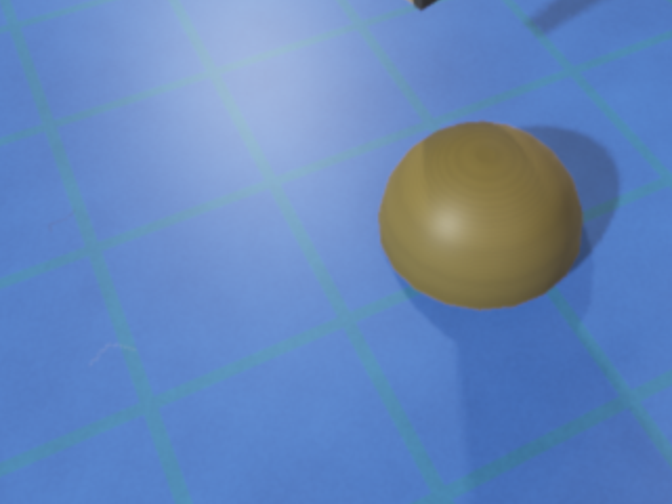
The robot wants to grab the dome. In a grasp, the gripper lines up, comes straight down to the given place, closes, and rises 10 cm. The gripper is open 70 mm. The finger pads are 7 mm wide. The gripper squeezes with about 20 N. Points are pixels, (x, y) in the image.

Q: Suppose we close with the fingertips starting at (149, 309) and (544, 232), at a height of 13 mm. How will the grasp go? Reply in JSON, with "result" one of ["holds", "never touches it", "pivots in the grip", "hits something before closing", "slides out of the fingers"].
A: {"result": "hits something before closing"}
